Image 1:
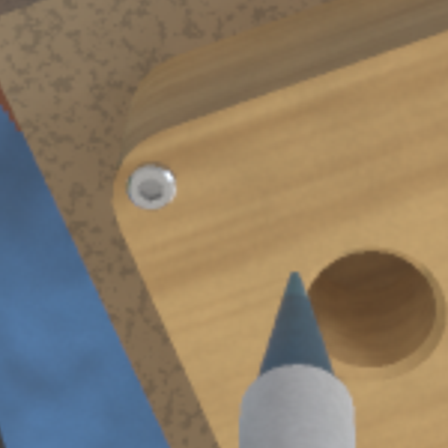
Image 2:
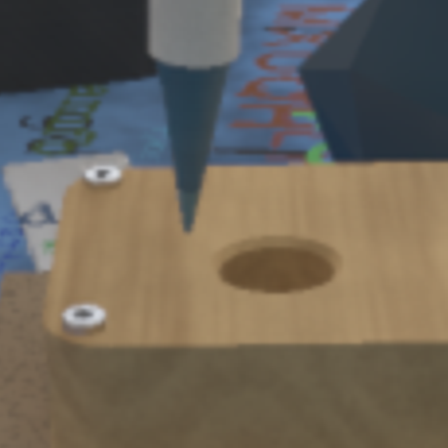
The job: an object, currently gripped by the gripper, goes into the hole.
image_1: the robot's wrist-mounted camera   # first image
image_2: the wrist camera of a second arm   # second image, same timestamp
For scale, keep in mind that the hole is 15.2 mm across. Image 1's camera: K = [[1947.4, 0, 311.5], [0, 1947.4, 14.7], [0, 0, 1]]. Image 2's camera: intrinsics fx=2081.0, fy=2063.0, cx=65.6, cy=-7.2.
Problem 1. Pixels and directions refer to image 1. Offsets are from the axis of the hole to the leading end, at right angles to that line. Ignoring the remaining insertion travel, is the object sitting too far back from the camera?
No.
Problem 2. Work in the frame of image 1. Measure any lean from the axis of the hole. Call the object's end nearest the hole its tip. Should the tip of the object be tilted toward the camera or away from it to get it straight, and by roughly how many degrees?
Away from the camera, 4°
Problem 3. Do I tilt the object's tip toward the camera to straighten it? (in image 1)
No.
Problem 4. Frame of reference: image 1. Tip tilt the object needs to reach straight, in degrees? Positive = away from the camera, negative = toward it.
+4°
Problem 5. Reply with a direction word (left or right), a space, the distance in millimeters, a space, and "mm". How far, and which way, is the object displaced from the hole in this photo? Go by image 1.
left 8.3 mm
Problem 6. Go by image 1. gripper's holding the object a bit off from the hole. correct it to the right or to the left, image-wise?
to the right
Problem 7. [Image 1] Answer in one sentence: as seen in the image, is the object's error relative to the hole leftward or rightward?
Its error is leftward.
